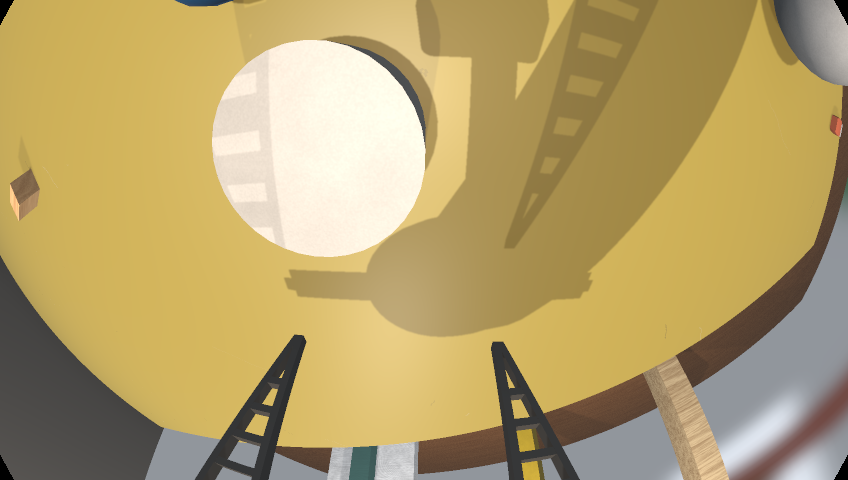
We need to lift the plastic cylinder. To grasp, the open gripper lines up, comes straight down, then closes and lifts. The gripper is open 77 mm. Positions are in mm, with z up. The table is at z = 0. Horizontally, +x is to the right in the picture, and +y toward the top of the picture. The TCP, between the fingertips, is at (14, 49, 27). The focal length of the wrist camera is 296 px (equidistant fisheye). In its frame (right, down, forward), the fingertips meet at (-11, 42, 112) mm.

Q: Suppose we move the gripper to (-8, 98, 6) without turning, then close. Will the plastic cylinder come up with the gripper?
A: No.

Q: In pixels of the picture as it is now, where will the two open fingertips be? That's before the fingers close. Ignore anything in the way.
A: (245, 212) and (441, 211)

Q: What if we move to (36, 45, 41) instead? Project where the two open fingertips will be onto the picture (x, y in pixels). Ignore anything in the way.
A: (352, 377) and (548, 374)

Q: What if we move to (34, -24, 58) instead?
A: (368, 460) and (509, 458)

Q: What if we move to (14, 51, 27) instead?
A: (303, 335) and (492, 342)

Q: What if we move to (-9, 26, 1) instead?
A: (291, 321) and (432, 329)
